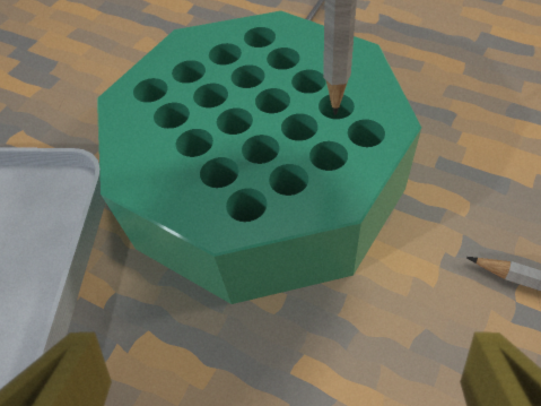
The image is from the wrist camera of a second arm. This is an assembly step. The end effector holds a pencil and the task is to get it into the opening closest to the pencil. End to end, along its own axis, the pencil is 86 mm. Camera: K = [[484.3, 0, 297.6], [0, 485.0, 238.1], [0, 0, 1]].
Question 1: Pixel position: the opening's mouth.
(328, 155)
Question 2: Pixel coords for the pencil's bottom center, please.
(335, 114)
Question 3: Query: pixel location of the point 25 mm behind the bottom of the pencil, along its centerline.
(337, 65)
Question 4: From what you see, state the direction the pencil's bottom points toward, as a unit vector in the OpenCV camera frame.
[0.03, 0.52, 0.86]
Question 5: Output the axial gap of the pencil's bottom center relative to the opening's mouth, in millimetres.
22.6
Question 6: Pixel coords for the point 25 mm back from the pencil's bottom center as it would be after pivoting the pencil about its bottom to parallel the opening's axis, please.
(337, 65)
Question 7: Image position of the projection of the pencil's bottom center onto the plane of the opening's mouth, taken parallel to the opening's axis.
(333, 150)
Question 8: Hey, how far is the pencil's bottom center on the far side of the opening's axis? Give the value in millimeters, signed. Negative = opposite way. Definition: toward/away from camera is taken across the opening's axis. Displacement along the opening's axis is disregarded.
3.4
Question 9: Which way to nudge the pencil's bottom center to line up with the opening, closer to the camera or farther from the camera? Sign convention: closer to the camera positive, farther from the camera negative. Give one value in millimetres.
3.4
